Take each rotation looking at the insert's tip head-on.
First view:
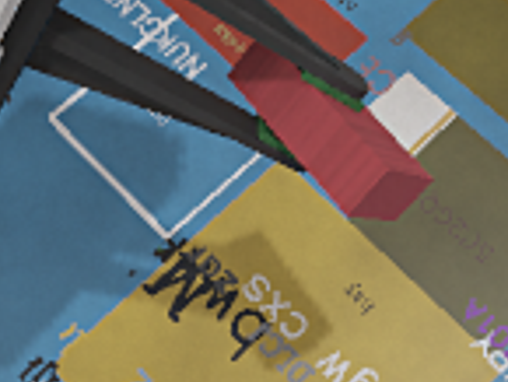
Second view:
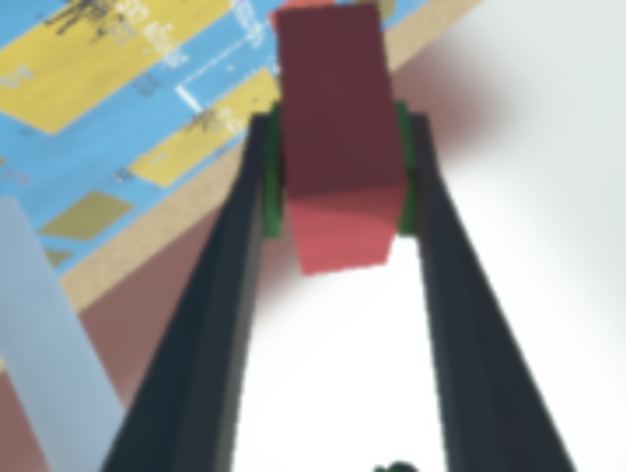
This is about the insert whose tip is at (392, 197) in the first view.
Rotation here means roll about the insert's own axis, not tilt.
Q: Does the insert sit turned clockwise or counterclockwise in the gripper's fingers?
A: clockwise
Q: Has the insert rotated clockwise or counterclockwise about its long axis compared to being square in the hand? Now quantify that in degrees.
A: clockwise, 6°
